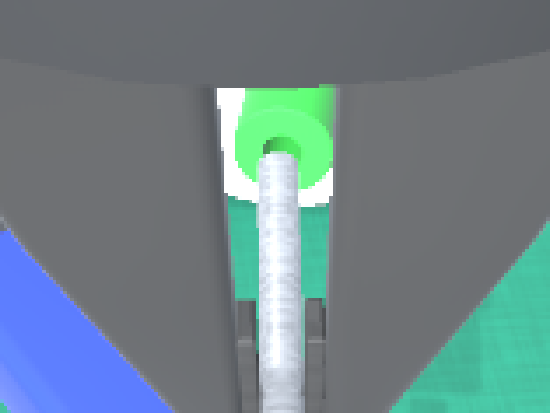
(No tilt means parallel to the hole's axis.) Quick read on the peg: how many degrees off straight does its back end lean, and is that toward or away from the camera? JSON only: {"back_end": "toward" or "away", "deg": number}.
{"back_end": "away", "deg": 12}
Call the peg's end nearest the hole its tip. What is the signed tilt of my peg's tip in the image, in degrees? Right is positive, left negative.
-9°
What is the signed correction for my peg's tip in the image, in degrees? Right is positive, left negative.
9°
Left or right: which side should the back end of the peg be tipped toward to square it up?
Left
